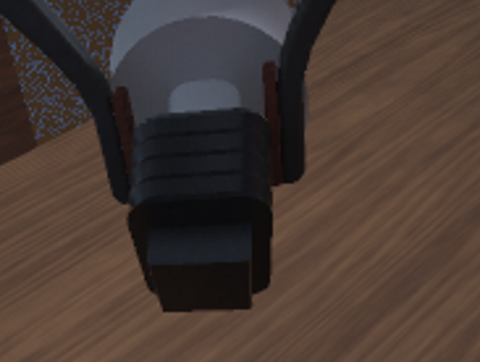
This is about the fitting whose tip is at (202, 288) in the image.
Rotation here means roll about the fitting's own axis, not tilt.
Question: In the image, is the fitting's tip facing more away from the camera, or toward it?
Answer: toward
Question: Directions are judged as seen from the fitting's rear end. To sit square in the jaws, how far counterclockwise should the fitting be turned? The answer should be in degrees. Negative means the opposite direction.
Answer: -5
